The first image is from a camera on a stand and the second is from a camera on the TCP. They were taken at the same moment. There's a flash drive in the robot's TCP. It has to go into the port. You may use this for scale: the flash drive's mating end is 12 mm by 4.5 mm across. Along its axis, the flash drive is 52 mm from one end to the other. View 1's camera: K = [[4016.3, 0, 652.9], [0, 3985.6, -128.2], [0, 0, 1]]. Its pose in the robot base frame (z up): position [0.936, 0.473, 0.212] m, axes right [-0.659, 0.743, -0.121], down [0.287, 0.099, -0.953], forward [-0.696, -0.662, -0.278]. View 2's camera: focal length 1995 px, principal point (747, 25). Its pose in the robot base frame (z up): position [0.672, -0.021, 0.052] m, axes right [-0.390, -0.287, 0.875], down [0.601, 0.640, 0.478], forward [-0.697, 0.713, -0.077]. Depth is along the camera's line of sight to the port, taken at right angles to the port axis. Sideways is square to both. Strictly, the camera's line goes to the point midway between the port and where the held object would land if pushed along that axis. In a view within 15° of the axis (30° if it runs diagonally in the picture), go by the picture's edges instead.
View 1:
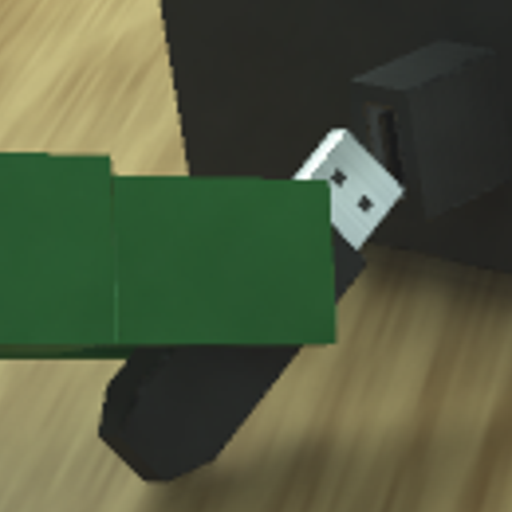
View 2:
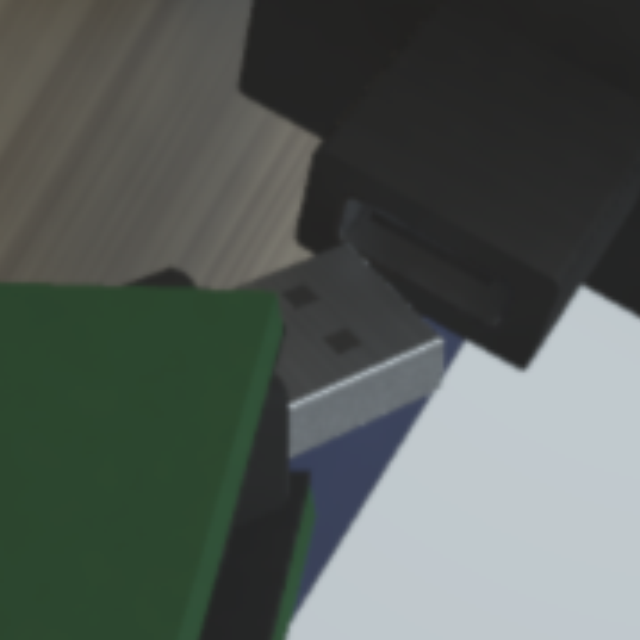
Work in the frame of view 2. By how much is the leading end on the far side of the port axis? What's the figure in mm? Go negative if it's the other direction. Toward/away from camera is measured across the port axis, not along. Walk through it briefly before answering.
View 2: leading end at (395, 313), port at (422, 262)
View 1: leading end at (368, 160), port at (386, 151)
Let g be the gap along the axis, d the offset away from view 2's camera, and s the offset to the right in view 2
s ≈ 0.5 mm
In view 2 it looks 3.8 mm out along the axis: 0.83 g + 0.55 d = 3.8
In view 1 it looks 2.7 mm out along the axis: 0.78 g - 0.51 d - 0.37 s = 2.7
Solving: g = 4.1 mm, d = 0.7 mm
=> 0.7
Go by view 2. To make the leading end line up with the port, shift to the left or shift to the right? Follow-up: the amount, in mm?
0.5 mm left
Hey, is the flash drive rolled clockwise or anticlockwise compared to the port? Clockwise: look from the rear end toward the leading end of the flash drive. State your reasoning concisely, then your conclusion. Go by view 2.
Across its leading end, its midline runs from (347, 265) to (444, 363)
Matched to the port, that would run from (350, 246) to (441, 382)
So it's rolled about 18° anticlockwise
=> Anticlockwise
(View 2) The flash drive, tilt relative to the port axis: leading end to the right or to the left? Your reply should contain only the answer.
Right
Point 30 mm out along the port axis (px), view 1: (222, 229)
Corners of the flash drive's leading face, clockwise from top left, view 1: (330, 130), (347, 128), (406, 189), (389, 191)
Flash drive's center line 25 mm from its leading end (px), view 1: (257, 300)
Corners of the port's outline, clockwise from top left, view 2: (348, 195), (510, 287), (495, 328), (337, 239)
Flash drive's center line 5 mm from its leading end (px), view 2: (330, 341)
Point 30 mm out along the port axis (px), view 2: (162, 615)
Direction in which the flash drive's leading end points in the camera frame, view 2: [0.75, -0.28, 0.60]
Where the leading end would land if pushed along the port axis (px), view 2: (425, 271)
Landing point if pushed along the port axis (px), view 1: (390, 150)
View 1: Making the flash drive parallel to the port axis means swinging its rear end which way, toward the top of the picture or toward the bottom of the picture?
Up
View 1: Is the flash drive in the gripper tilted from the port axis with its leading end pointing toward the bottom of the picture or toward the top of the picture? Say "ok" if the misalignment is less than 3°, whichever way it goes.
Up
